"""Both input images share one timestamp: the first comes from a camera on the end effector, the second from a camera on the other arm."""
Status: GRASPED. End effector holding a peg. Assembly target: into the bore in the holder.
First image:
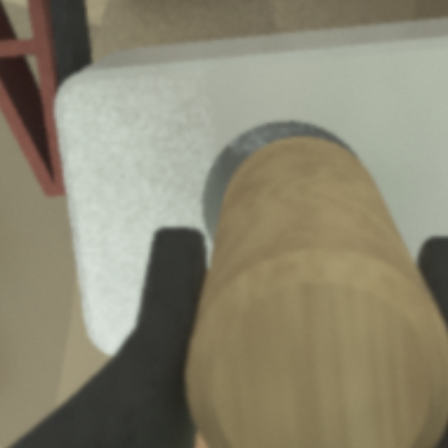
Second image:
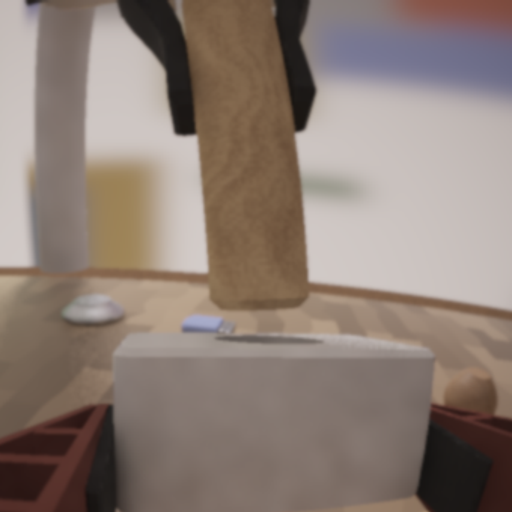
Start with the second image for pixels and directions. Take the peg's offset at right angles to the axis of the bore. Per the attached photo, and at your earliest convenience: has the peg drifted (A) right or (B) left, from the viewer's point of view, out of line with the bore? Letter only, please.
B

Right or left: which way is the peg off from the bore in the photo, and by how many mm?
Left, 2.0 mm

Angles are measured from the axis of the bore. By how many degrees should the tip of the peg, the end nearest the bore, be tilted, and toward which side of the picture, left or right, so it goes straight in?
3.1° to the left

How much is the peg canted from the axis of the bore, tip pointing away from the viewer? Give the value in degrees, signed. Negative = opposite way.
+3.5

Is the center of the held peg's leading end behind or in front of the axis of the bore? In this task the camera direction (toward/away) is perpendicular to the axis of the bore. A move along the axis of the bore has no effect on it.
in front
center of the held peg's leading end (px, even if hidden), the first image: (301,214)
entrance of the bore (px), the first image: (287,206)
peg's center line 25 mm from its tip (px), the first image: (306,256)
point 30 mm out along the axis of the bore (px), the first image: (272,268)
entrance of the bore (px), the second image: (269,339)
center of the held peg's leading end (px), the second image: (260,307)
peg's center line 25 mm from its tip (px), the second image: (251,181)
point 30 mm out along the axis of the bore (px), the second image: (268,189)
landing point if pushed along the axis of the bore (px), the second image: (259,339)
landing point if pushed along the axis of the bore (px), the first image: (303,203)

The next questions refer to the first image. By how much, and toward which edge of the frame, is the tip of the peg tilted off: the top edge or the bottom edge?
2.9° toward the bottom edge

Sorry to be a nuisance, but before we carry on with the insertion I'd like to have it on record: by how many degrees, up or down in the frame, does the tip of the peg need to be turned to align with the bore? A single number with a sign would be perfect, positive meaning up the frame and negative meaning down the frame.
+2.9°

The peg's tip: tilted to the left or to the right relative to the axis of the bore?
left

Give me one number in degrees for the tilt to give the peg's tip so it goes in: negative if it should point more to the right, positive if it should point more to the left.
-3.7°
